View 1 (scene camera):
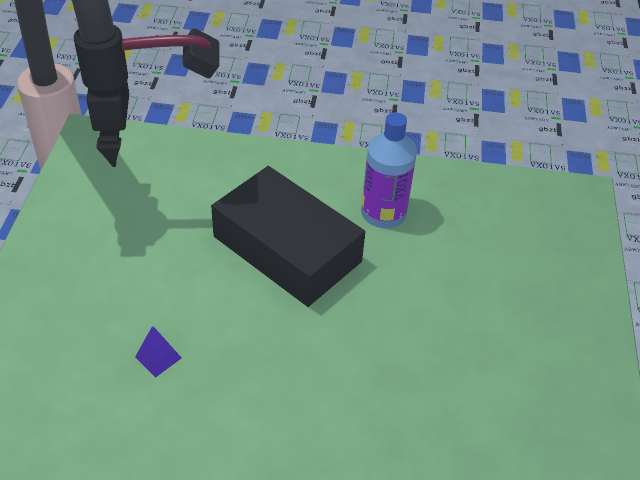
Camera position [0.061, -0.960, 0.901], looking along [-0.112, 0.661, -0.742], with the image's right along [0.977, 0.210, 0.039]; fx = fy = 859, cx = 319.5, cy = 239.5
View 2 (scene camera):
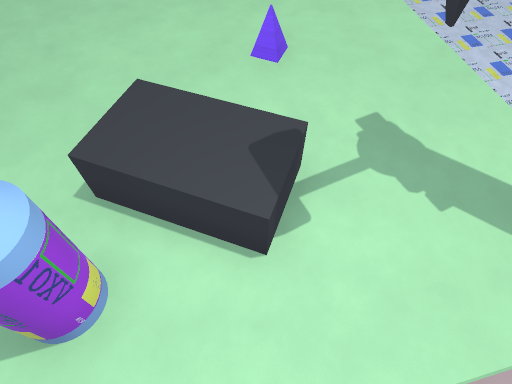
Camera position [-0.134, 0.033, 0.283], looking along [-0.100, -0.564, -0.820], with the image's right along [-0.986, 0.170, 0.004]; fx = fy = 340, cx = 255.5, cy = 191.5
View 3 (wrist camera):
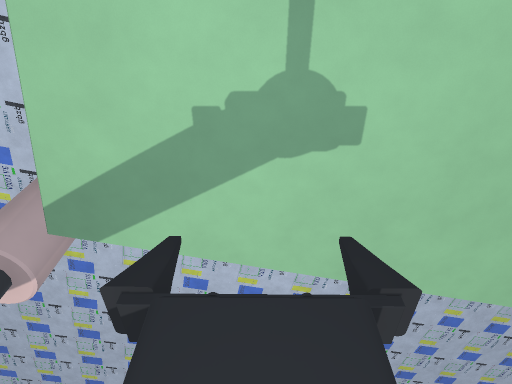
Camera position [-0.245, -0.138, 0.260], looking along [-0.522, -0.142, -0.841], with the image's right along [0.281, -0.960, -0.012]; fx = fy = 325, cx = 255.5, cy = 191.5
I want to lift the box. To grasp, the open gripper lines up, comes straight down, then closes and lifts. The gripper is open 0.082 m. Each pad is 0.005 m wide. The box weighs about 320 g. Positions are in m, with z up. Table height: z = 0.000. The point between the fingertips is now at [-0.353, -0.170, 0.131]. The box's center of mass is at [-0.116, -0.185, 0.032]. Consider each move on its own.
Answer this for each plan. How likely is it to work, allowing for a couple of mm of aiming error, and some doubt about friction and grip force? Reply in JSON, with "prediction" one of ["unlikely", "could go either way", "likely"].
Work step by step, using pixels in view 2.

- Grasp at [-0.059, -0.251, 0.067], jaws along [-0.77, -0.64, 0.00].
Open fingertips: [93, 115] and [162, 73]
Their height above the table: 0.067 m
Way in: clear.
Between the pads: nothing. They close 0.003 m short of it.
Answer: {"prediction": "unlikely"}

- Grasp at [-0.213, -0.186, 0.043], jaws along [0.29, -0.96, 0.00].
Open fingertips: [277, 113] and [320, 169]
Their height above the table: 0.043 m
Way in: clear.
The fingers overlap it by 0.020 m from their tips.
They meet a corner or a slope.
That's too steep for friction to hold.
Answer: {"prediction": "unlikely"}
